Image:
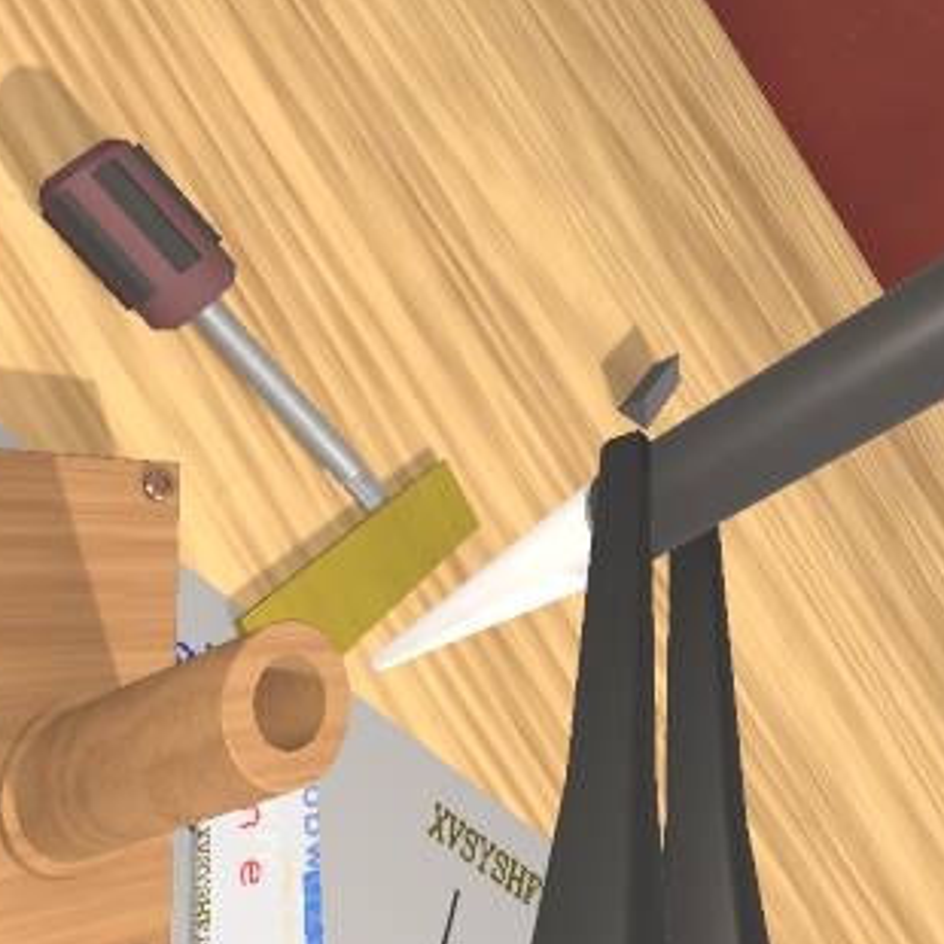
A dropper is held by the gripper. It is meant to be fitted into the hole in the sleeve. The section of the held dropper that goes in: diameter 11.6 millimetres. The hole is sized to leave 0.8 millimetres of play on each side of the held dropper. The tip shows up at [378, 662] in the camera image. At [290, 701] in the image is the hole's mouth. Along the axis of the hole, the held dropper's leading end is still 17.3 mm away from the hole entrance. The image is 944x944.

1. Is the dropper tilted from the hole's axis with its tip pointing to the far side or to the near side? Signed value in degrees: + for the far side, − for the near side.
+7

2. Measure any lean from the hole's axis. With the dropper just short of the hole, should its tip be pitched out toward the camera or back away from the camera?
Out toward the camera

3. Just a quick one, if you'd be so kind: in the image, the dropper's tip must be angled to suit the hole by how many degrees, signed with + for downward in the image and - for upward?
-6°

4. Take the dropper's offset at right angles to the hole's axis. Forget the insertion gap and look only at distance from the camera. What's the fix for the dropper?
Move it toward the camera.

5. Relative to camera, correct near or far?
Near
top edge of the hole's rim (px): [282, 655]
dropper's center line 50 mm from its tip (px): [602, 529]
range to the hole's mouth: 19.0 cm
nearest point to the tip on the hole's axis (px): [368, 671]
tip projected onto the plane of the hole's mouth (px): [301, 691]
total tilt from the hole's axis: 9°
